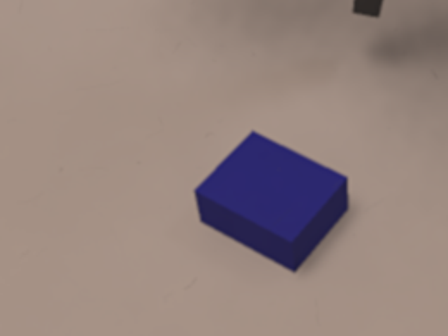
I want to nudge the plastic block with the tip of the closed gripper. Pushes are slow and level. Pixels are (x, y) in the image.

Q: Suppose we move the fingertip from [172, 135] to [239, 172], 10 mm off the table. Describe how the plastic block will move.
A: It slides along with almost no turn.
